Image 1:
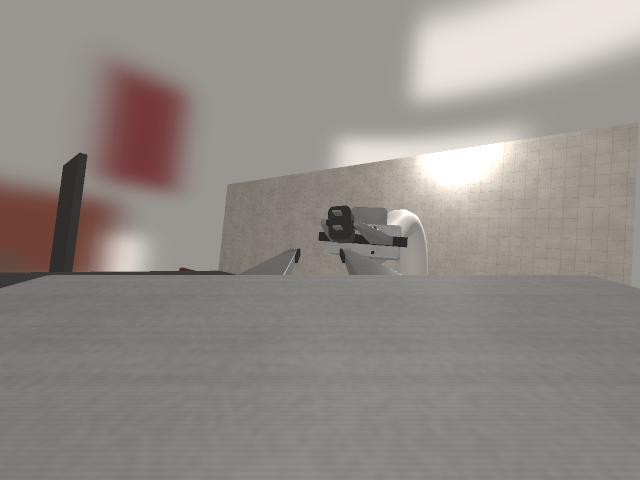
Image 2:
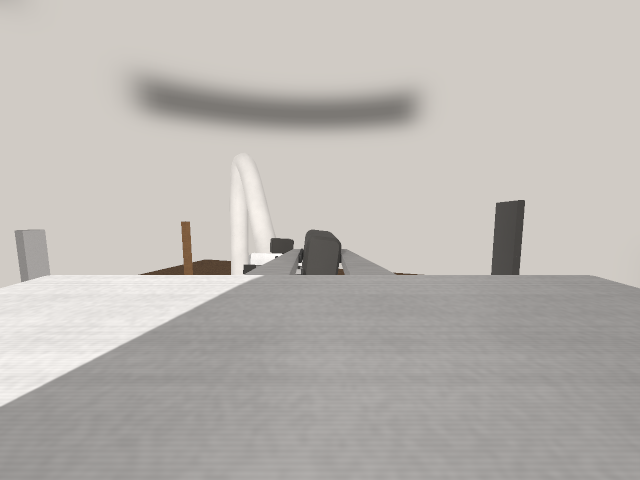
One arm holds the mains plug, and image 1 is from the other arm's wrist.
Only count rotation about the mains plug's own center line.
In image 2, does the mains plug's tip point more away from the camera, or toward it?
Away

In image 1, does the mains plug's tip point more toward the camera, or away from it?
Toward

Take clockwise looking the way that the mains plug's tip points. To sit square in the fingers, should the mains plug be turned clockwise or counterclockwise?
Counterclockwise
